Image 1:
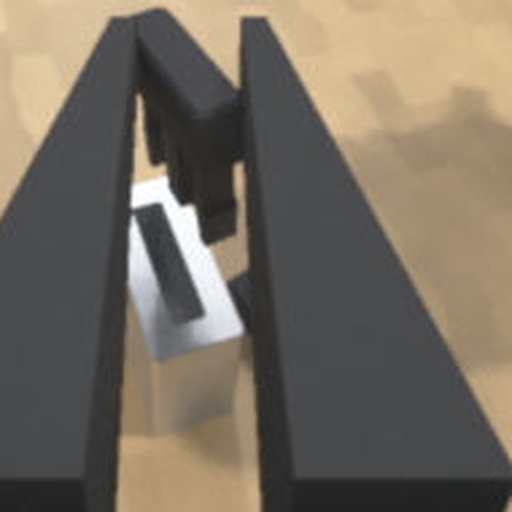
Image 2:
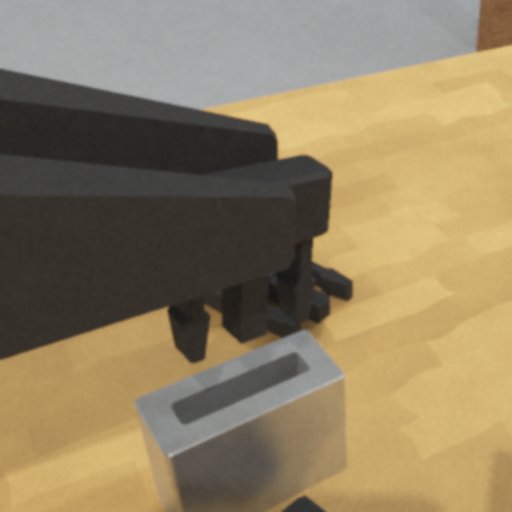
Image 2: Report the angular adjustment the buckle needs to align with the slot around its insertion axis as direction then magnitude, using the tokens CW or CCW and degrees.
CW 7
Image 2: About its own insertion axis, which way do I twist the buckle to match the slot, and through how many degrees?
Clockwise, through 7 degrees.
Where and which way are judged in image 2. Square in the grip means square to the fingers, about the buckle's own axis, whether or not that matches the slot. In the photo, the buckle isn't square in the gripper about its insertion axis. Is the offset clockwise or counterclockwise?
Counterclockwise
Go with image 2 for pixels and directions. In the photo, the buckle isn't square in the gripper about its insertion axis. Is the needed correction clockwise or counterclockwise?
Clockwise
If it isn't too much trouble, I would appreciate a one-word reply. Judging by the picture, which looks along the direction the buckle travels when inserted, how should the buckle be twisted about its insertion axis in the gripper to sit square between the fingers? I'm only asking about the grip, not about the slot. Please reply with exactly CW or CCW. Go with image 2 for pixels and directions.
CW
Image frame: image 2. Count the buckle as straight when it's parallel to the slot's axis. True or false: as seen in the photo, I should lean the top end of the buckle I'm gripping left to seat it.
True
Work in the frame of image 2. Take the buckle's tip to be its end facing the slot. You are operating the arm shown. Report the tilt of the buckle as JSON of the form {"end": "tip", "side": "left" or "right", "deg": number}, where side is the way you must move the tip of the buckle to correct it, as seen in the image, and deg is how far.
{"end": "tip", "side": "right", "deg": 7}
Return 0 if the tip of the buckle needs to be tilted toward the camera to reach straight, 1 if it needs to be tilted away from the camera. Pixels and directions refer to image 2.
1
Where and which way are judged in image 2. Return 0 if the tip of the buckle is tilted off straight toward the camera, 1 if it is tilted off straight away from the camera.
0
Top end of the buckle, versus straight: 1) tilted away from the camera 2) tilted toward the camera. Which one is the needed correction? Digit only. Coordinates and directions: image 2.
2
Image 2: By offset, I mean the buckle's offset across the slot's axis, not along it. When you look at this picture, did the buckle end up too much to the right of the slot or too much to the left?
right
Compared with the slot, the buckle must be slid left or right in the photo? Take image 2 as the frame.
Left
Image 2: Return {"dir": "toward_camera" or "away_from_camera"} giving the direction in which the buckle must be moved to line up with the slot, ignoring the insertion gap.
{"dir": "away_from_camera"}
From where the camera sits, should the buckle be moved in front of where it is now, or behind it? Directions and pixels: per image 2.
behind
